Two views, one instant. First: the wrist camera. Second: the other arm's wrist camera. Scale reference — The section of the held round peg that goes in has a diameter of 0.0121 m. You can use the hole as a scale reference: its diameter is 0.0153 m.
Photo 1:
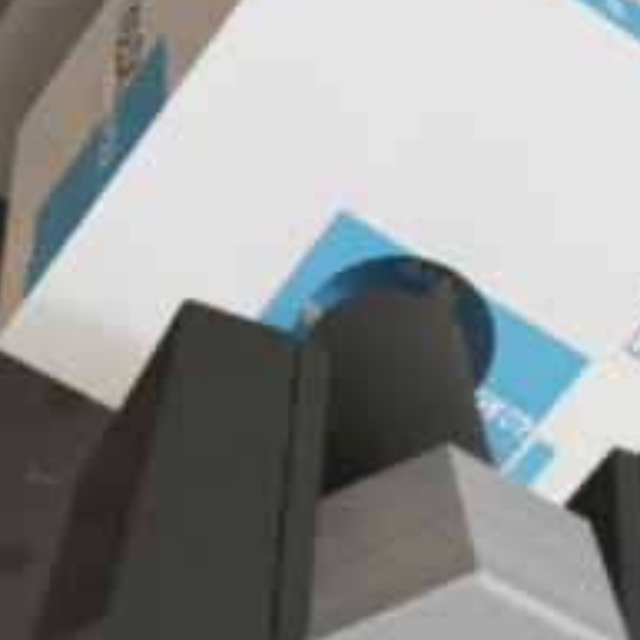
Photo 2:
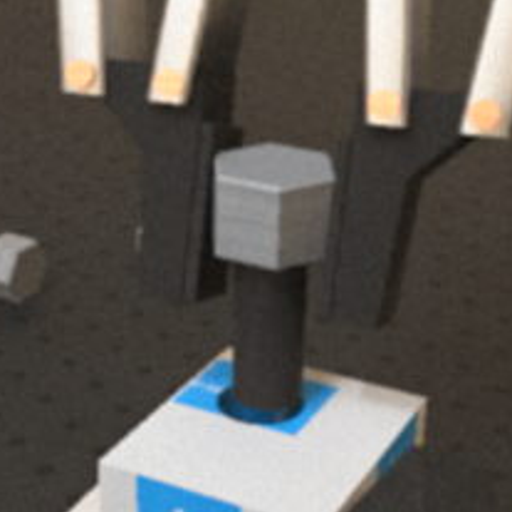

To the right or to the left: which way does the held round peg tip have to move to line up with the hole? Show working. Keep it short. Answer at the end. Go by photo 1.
Tip at (380, 362), hole at (393, 346)
Gap along the axis ≈ 1.7 mm
Pushed straight in, it lands at (378, 350)
Its miss has a component of 15.6 px to the left
Scale that way ≈ 13.55 px/mm
Offset = 15.6 / 13.55 = 1.2 mm
=> Right
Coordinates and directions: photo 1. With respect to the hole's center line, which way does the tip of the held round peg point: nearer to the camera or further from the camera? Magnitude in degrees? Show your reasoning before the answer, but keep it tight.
If it were straight, the held round peg would be seen about 31° from end-on
It's seen about 31° from end-on
Its back end leans 31 - 31 = 0°
=> 0 deg
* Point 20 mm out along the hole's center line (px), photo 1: (427, 498)
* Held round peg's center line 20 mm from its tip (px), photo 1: (412, 518)
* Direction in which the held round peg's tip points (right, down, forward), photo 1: [-0.15, -0.46, 0.88]
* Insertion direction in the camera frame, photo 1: [-0.16, -0.46, 0.88]
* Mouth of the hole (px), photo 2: (260, 402)
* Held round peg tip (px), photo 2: (267, 392)
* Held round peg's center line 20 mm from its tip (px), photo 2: (270, 286)
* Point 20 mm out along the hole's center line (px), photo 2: (263, 296)
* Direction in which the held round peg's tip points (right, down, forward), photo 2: [-0.02, 0.91, 0.42]
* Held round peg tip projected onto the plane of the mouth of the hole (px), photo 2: (266, 401)
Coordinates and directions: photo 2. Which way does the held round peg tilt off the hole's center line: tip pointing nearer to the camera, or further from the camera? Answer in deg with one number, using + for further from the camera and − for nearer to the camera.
0
